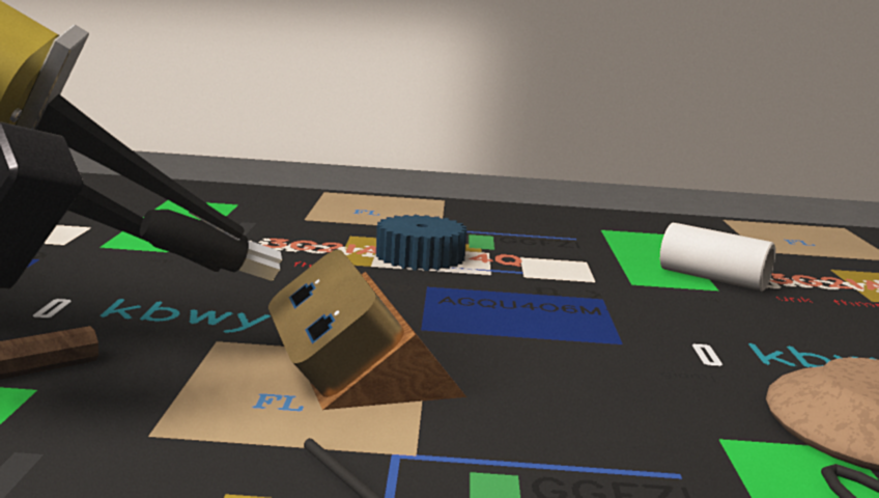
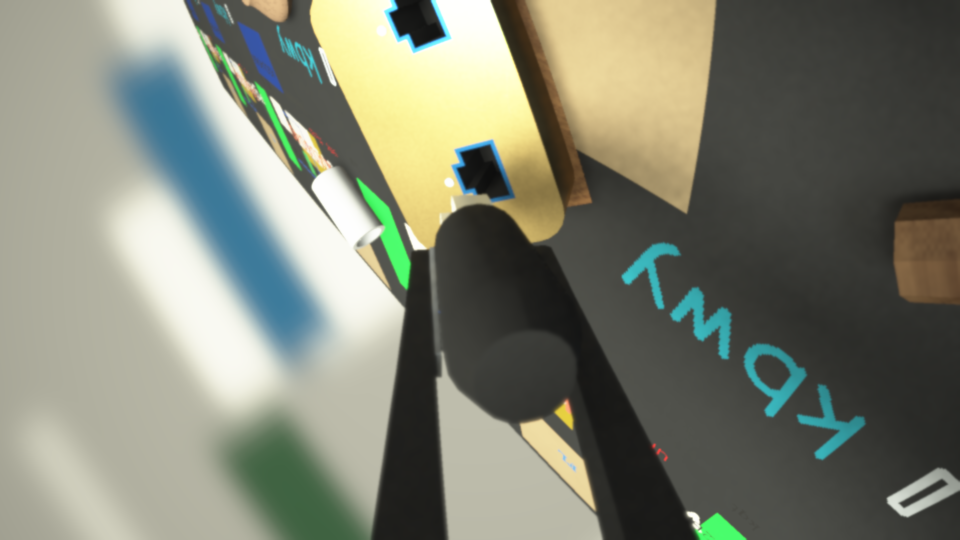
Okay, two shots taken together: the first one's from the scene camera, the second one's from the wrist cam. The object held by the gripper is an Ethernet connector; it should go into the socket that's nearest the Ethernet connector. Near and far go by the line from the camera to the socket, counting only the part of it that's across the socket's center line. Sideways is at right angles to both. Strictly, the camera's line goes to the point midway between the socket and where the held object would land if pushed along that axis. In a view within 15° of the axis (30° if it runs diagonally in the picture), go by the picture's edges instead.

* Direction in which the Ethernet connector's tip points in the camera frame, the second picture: [-0.11, -0.37, 0.92]
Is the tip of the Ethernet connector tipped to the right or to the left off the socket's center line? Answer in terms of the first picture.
Right
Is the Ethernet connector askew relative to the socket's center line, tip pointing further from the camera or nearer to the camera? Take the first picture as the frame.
Further
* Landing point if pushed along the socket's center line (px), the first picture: (298, 293)
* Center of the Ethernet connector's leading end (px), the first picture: (274, 265)
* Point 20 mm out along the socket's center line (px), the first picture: (269, 259)
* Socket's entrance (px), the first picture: (300, 295)
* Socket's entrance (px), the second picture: (485, 173)
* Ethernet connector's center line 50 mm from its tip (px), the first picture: (153, 225)
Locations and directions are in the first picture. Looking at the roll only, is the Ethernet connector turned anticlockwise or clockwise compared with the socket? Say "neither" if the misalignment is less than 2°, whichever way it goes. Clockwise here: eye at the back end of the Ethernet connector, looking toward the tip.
Clockwise
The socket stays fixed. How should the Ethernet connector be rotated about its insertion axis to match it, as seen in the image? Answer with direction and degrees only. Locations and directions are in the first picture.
counterclockwise 20 degrees
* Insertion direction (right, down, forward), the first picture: [0.54, 0.73, 0.42]
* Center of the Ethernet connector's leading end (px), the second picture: (469, 224)
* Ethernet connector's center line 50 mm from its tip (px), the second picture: (519, 362)
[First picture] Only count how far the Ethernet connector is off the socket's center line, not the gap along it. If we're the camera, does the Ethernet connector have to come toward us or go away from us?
toward us
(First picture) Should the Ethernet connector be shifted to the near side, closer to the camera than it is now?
Yes
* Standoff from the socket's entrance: 15.6 mm
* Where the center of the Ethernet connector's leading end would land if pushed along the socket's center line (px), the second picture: (491, 186)
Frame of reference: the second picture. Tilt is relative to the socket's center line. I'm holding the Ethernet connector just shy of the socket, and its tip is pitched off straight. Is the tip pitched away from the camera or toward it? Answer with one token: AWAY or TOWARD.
AWAY
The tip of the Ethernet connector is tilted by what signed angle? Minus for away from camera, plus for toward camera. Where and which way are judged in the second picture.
-27°
